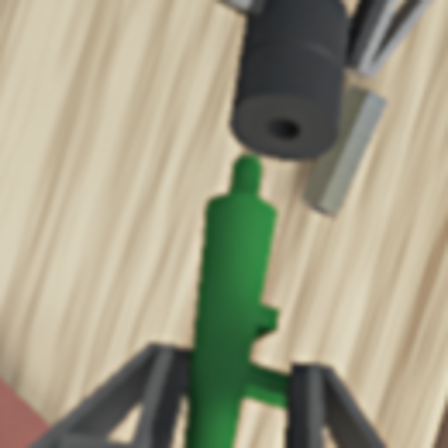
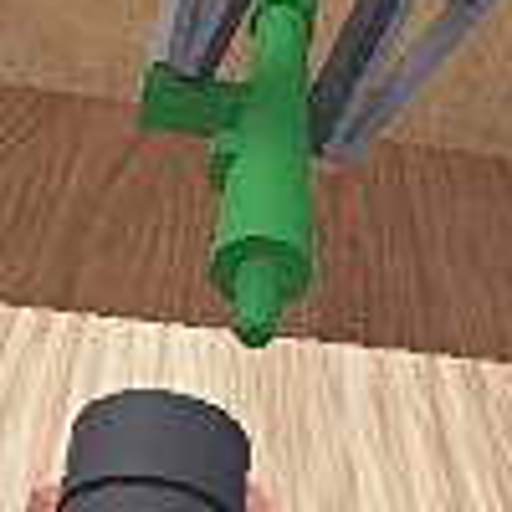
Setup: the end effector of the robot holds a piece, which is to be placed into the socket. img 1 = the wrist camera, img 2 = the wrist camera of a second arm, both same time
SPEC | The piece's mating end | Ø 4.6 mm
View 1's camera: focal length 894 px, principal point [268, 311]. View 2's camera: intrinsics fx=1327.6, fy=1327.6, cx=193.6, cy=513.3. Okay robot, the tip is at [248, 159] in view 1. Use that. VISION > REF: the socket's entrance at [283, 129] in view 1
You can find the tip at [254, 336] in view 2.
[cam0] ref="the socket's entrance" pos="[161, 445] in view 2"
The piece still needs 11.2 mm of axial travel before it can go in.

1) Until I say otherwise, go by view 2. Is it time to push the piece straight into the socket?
Not yet. Move the piece 7.5 mm to the left and 4.1 mm further from the camera. Then slide it straight in.
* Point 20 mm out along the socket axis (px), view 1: [268, 243]
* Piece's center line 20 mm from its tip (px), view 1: [230, 288]
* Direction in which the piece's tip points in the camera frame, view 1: [0.11, -0.91, 0.39]
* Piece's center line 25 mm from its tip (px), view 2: [270, 159]
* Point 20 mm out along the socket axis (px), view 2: [185, 286]
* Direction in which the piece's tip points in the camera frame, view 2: [-0.09, 0.83, -0.55]
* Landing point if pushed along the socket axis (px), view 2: [244, 430]
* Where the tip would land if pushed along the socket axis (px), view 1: [257, 96]
